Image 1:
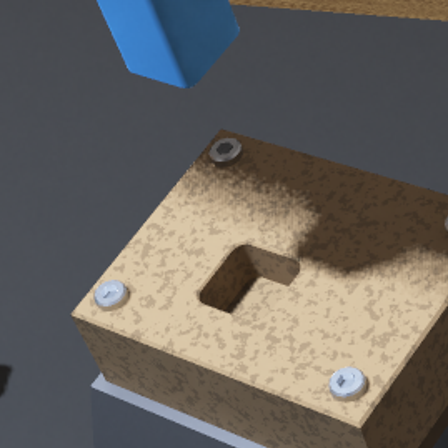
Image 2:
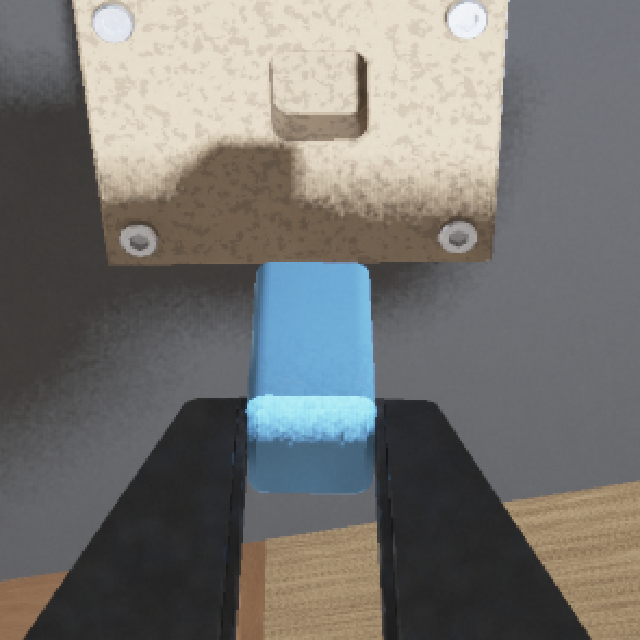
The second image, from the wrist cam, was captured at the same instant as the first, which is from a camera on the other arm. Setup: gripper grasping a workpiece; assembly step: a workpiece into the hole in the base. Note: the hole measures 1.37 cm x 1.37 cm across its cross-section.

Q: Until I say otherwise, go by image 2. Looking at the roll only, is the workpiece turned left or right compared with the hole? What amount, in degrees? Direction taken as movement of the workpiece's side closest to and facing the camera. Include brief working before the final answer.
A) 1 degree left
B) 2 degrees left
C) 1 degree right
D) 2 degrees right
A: Across its tip, its midline runs from (264, 304) to (360, 305)
Matched to the hole, that would run from (264, 305) to (360, 304)
So it's rolled about 2° right
So: D
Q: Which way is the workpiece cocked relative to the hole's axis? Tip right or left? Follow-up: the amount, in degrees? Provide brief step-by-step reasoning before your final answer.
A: Tip at (312, 304)
20 mm back along its center line: (311, 408)
If it were straight, that would be at (308, 411)
The difference has a component of 3.0 px right
At about 9.41 px/mm, that's 3.0 / 9.41 = 0.3 mm
Its back end leans asin(0.3 / 20) = 1° that way, so its tip points left
So: left, 1 degree
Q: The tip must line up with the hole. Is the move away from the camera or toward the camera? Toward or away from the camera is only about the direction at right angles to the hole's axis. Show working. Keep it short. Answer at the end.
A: Image 2: tip at (312, 304), hole at (318, 98)
Image 1: tip at (185, 53), hole at (249, 280)
Let g be the gap along the axis, d the offset away from image 2's camera, and s the offset to the right in image 2
s ≈ 0.2 mm
In image 2 it looks 24.0 mm out along the axis: 0.45 g + 0.9 d = 24.0
In image 1 it looks 33.2 mm out along the axis: 0.7 g + 0.42 d + 0.58 s = 33.2
Solving: g = 44.7 mm, d = 4.3 mm
So: toward
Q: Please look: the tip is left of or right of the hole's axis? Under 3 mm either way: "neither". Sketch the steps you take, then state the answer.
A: Tip at (312, 304), hole at (318, 98)
Gap along the axis ≈ 44.7 mm
Pushed straight in, it lands at (319, 127)
Its miss has a component of 1.4 px right
Scale that way ≈ 7.06 px/mm
Offset = 1.4 / 7.06 = 0.2 mm
So: neither
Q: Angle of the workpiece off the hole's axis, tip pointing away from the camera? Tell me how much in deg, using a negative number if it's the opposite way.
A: 1
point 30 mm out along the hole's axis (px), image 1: (196, 148)
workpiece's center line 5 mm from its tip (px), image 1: (174, 26)
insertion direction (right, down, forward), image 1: [0.29, 0.55, 0.78]
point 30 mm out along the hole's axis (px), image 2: (314, 207)
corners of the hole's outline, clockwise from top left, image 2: (267, 53), (366, 52), (367, 140), (272, 141)
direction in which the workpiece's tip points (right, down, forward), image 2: [-0.01, -0.59, 0.81]
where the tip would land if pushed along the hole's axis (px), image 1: (264, 260)
